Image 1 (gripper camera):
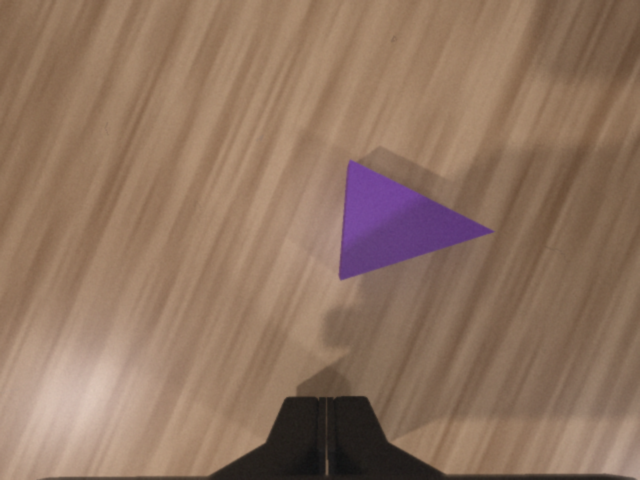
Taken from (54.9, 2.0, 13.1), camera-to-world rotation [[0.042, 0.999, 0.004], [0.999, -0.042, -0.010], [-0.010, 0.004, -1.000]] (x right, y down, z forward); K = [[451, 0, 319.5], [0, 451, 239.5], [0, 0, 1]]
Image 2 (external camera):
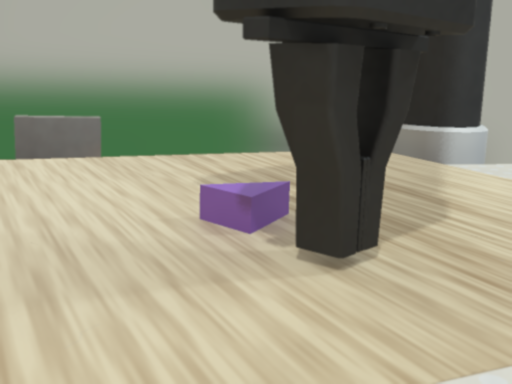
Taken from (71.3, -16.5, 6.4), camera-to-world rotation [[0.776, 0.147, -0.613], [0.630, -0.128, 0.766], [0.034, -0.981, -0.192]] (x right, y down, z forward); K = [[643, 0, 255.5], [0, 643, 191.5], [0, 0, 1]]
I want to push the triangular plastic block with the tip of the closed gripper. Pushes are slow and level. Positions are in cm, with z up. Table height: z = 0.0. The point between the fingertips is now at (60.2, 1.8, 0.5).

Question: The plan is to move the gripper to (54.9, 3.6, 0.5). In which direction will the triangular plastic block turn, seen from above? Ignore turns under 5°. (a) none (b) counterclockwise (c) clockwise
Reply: c
